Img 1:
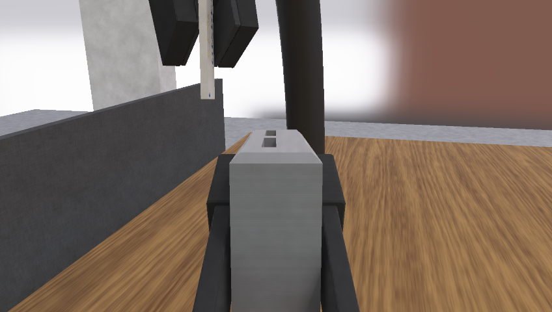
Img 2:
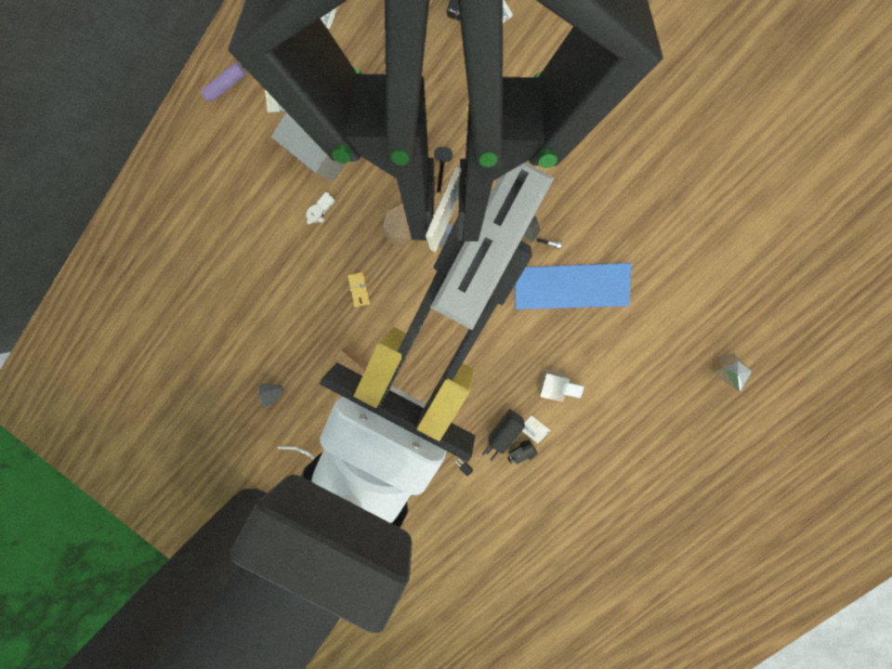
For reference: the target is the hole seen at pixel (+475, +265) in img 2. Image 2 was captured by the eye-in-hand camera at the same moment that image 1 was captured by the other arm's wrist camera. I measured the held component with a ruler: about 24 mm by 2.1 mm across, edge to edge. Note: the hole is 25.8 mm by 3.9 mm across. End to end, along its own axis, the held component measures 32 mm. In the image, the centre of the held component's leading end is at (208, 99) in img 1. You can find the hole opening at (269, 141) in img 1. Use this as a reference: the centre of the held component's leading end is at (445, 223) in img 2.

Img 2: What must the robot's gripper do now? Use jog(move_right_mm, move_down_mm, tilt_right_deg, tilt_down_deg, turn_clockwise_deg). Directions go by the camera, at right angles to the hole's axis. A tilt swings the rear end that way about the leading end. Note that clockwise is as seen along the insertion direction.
jog(13.0, 15.2, 0, 0, 4)

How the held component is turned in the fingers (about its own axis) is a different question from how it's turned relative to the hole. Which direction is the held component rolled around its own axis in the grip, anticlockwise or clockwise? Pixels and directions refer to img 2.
Clockwise
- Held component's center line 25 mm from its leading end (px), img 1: (206, 14)
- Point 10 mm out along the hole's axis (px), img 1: (269, 107)
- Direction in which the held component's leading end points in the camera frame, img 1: [0.00, 0.99, 0.14]
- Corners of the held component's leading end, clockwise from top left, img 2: (454, 194), (459, 196), (435, 252), (430, 250)
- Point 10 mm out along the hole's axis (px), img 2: (476, 262)
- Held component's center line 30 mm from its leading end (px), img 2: (443, 203)
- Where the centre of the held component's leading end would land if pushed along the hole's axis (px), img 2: (445, 229)
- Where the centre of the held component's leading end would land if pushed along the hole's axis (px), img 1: (209, 139)
